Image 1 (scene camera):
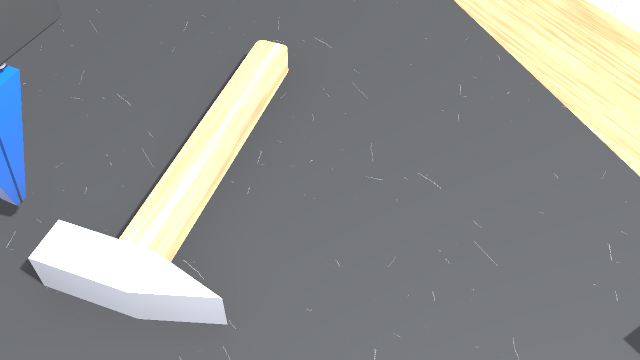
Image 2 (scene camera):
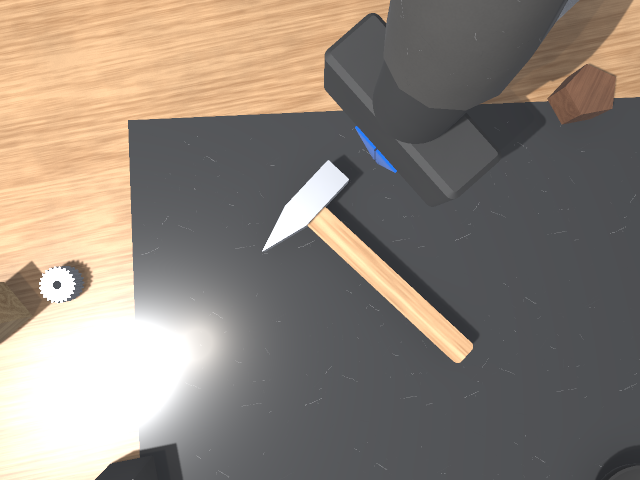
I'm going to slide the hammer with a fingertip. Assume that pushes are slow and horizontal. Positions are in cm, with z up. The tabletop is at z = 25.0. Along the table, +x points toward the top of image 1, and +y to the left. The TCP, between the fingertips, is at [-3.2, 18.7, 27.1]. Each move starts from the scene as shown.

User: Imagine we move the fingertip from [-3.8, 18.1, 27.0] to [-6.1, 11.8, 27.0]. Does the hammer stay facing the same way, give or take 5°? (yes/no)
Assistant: yes

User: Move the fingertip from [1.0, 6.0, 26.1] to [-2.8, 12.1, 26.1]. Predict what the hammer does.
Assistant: It slides, and turns counterclockwise by about 40° (seen from above).

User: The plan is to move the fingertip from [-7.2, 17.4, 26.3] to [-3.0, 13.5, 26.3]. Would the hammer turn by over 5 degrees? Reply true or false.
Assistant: true

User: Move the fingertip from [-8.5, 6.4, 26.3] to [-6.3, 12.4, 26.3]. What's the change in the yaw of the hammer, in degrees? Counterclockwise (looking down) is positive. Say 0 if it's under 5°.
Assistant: 0

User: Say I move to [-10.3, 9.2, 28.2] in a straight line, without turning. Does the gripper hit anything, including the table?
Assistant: Yes.
